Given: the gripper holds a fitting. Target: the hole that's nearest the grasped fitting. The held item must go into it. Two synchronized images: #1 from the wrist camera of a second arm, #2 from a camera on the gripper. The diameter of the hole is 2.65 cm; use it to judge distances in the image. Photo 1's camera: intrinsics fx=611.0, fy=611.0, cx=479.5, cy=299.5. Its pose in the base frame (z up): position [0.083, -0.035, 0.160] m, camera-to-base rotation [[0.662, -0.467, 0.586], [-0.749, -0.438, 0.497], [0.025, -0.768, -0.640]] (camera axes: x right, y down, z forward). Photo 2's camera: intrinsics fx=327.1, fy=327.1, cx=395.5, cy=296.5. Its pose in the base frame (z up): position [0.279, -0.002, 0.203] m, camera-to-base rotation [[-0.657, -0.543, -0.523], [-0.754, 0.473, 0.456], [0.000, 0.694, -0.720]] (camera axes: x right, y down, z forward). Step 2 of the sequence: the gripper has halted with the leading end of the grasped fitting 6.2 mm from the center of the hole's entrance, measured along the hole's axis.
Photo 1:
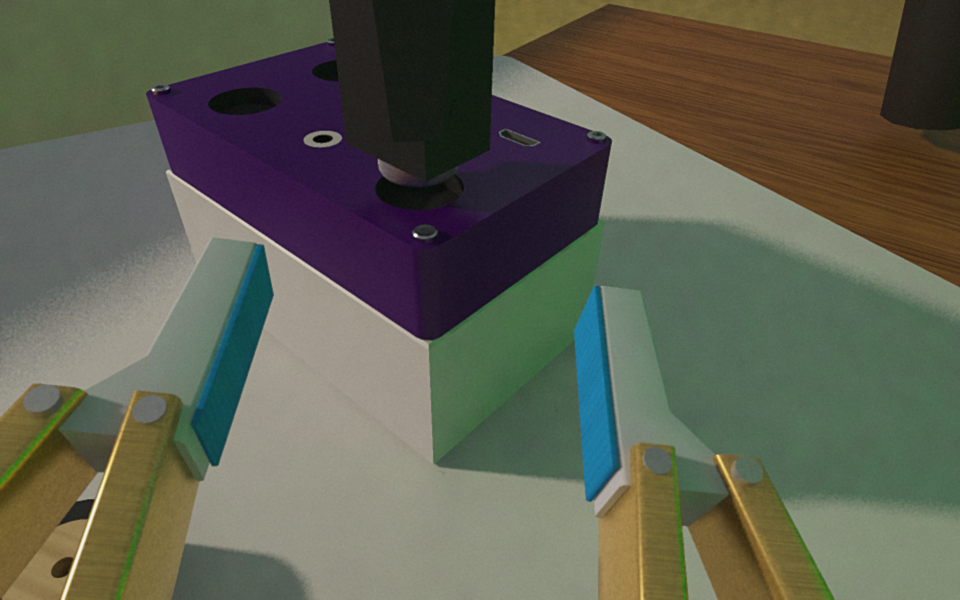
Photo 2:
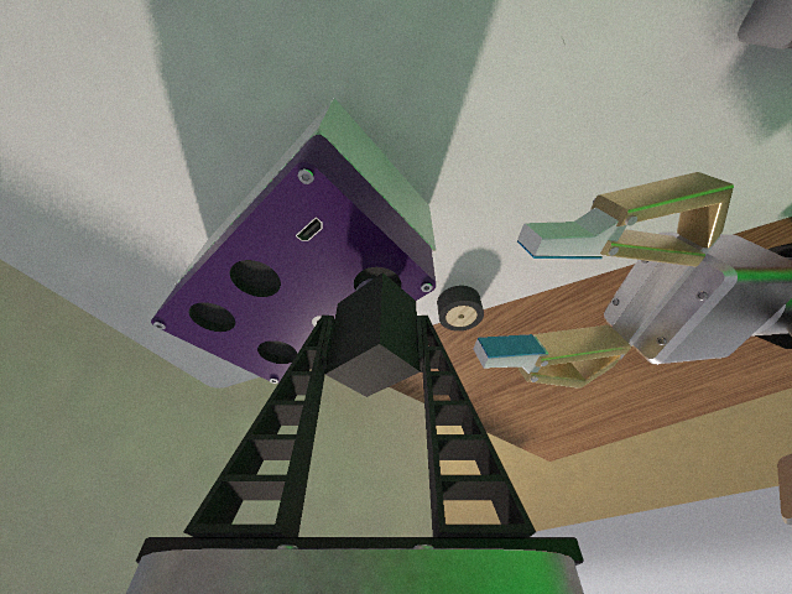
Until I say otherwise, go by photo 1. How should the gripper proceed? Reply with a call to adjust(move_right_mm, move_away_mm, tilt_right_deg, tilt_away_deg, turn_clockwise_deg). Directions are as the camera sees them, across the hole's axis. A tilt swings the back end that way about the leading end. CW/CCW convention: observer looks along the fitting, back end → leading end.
adjust(0.0, 0.0, 0, 0, 0)
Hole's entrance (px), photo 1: (419, 186)
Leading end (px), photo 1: (418, 168)
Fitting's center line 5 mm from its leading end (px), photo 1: (418, 152)
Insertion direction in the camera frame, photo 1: [-0.02, 0.77, 0.64]
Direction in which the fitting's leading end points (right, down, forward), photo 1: [-0.02, 0.77, 0.64]
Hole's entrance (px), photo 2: (377, 285)
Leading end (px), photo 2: (377, 293)
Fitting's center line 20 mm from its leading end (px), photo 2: (375, 321)
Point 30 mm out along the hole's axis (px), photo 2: (375, 327)
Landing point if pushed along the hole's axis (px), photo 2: (377, 285)
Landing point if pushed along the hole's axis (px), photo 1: (419, 186)
